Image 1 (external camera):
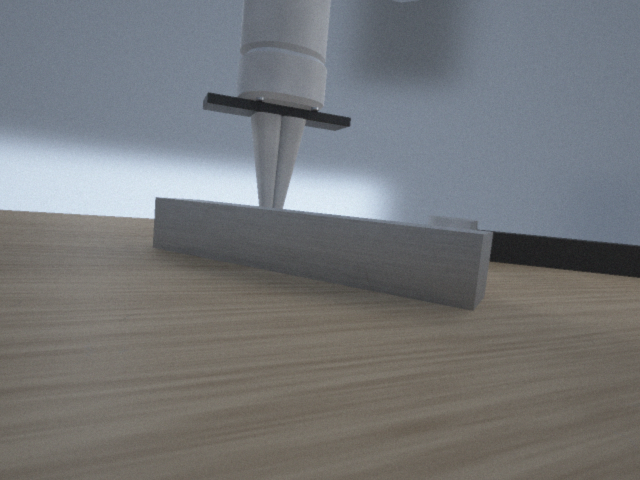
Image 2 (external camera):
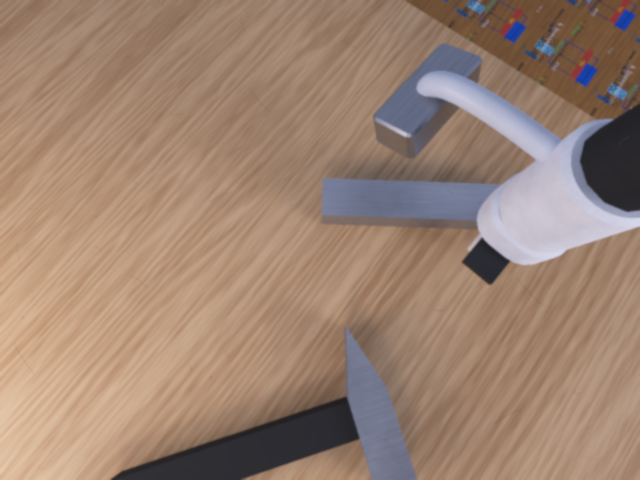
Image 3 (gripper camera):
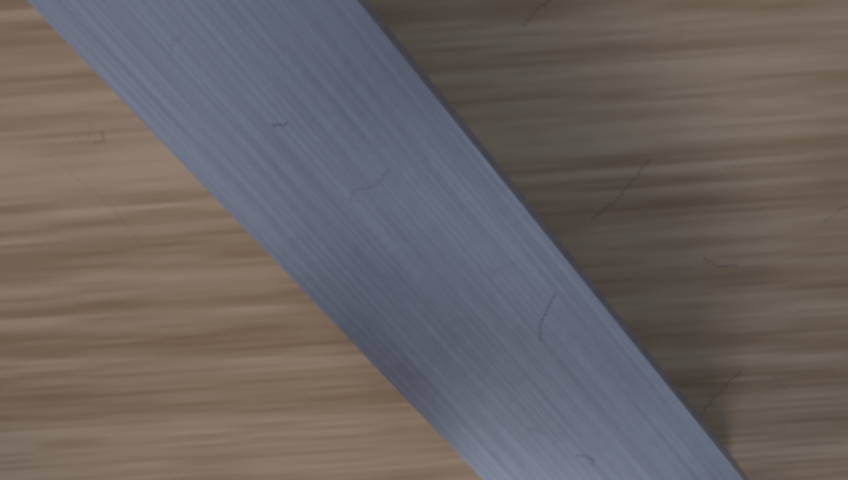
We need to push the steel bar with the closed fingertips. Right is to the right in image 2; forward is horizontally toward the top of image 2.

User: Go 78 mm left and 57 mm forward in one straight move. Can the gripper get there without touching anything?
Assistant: No.
